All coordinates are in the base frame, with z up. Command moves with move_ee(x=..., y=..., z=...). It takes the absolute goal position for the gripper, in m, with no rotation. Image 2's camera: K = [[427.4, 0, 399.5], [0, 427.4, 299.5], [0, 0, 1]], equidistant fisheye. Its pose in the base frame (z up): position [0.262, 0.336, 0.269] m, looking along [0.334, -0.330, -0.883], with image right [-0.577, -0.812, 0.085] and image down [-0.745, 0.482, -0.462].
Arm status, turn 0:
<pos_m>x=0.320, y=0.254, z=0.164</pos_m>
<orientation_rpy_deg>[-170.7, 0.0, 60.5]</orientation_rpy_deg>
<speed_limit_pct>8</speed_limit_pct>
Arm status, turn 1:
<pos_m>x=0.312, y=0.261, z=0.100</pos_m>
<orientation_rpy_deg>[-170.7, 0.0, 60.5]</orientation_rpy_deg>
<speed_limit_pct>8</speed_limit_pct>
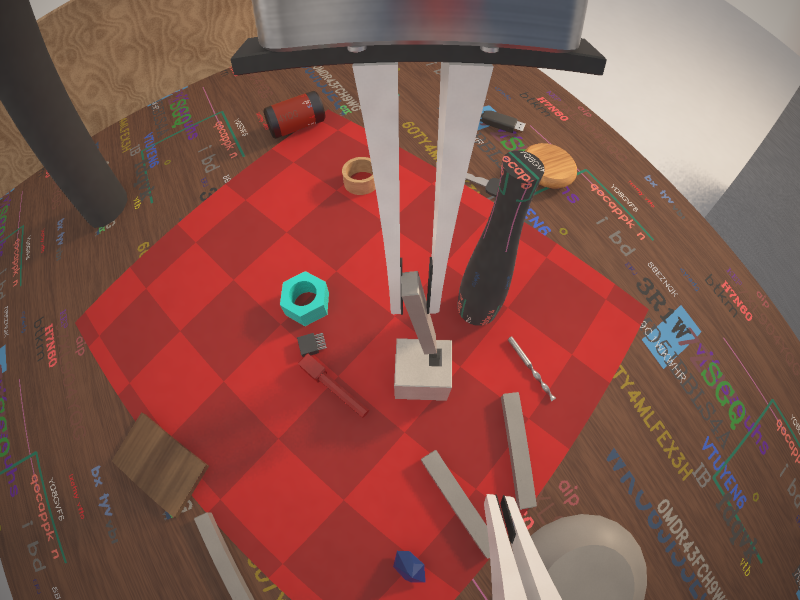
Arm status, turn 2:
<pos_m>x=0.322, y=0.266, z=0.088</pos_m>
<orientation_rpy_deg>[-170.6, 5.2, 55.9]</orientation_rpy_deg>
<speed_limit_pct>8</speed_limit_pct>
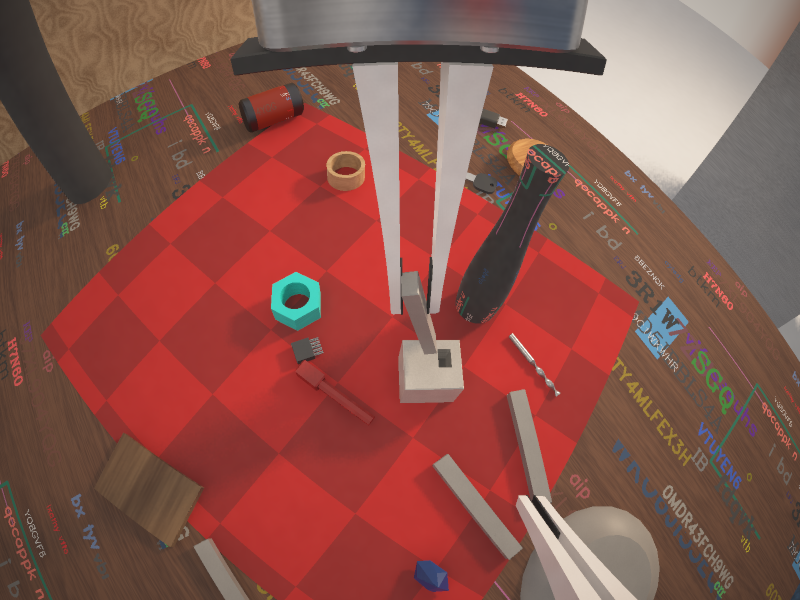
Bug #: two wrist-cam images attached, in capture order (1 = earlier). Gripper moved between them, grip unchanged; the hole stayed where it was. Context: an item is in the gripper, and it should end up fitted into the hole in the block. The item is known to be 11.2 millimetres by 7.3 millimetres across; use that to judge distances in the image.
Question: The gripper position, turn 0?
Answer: x=0.320, y=0.254, z=0.164
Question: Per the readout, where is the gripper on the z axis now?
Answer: 0.088 m
